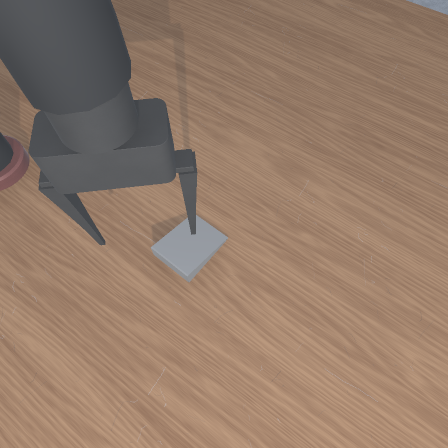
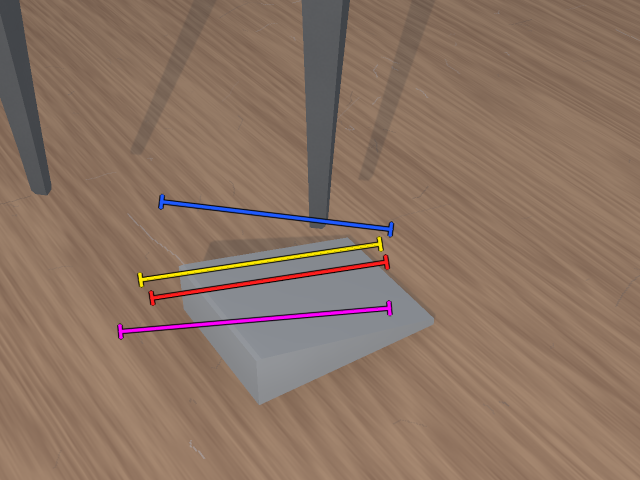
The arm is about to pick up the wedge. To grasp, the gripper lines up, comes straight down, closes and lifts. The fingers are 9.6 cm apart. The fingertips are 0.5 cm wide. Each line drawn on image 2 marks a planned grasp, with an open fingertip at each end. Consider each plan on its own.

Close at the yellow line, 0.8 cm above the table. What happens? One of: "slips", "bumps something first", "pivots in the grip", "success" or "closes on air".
slips

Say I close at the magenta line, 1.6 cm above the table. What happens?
It slips out of the fingers as they lift.

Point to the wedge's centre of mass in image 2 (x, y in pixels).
[285, 311]
